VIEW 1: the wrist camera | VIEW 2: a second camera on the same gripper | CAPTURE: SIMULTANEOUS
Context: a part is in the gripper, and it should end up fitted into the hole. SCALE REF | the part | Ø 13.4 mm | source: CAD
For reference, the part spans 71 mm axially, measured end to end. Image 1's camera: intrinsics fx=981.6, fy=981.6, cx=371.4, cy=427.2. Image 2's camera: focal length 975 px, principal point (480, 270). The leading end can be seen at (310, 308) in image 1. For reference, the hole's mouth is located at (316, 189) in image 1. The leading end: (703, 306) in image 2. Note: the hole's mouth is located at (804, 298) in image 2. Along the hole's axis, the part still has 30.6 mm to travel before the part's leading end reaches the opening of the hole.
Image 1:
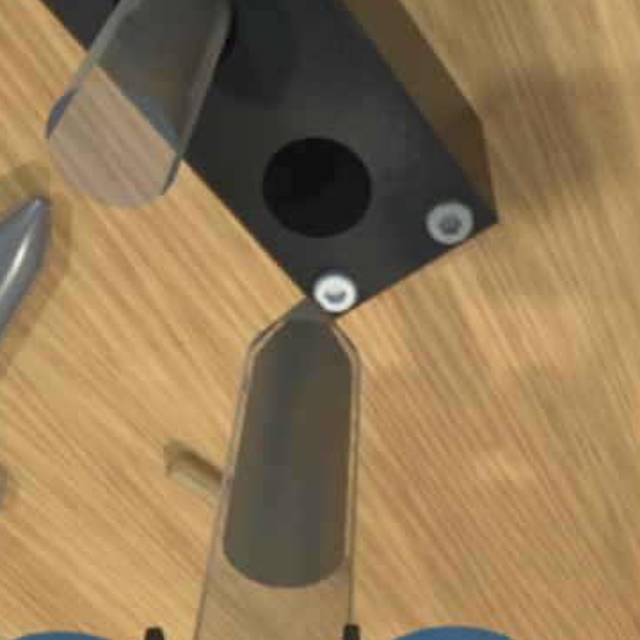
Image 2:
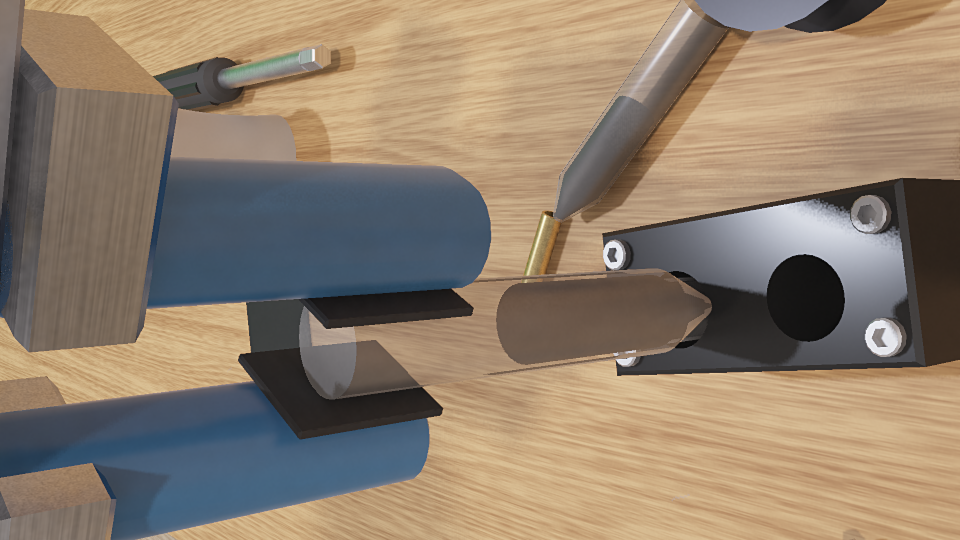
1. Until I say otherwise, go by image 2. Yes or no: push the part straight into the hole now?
Yes. It's lined up and straight, so guide it straight in.
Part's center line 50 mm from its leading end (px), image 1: (273, 638)
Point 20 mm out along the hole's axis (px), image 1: (308, 260)
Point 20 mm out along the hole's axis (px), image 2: (738, 304)
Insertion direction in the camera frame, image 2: [0.77, -0.04, 0.63]
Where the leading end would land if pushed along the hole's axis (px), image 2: (807, 295)
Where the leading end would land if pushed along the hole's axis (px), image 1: (322, 191)
